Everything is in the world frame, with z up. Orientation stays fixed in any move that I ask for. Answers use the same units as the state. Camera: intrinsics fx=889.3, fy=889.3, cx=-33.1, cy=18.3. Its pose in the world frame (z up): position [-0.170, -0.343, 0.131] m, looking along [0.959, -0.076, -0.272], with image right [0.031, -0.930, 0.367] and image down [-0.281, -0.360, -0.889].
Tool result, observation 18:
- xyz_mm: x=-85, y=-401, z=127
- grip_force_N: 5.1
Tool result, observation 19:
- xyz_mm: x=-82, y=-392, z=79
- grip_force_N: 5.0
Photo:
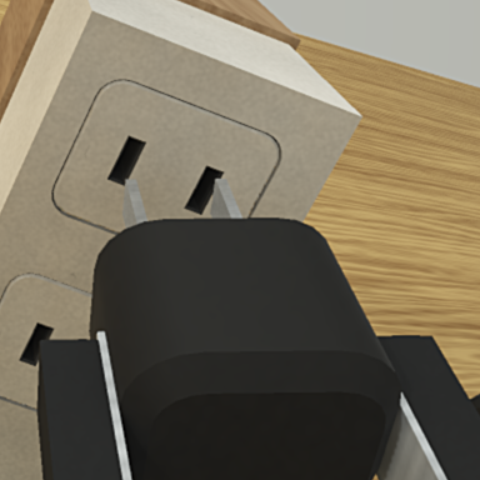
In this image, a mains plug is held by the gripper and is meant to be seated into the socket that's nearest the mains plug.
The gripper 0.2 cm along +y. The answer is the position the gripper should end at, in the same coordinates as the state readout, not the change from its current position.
x=-82, y=-390, z=79

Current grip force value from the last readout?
5.0 N

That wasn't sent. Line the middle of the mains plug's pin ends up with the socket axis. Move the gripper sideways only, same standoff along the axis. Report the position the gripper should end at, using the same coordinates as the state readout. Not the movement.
x=-82, y=-392, z=79
